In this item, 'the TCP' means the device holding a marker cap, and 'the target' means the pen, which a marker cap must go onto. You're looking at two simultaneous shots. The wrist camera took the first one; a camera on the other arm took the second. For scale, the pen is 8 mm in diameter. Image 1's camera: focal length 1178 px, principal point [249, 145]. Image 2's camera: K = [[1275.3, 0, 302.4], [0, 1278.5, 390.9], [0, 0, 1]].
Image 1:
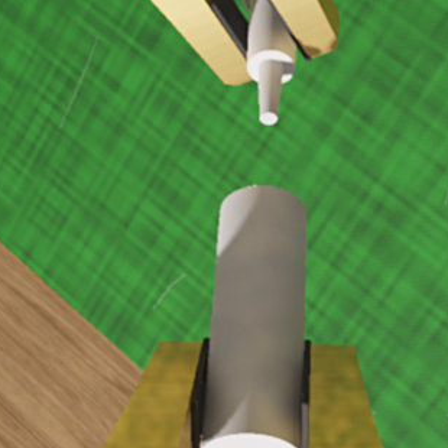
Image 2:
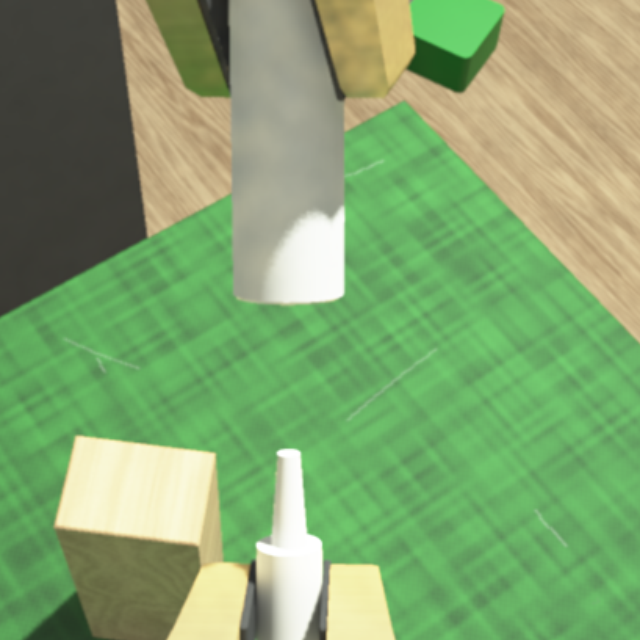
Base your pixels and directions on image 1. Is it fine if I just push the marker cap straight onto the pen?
Yes. It's lined up and straight, so push it straight on.
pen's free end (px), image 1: [268, 118]
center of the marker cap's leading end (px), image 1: [263, 211]
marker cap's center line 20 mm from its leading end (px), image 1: [257, 336]
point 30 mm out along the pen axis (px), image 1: [259, 287]
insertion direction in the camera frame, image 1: [0.05, -0.75, 0.67]
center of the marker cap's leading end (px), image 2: [288, 296]
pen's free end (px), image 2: [288, 453]
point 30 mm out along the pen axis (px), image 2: [287, 177]
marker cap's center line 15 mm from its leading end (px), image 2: [287, 153]
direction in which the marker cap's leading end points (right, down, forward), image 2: [0.00, 0.97, 0.23]
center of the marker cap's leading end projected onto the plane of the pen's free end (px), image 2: [288, 453]
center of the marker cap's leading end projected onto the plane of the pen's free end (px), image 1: [268, 118]
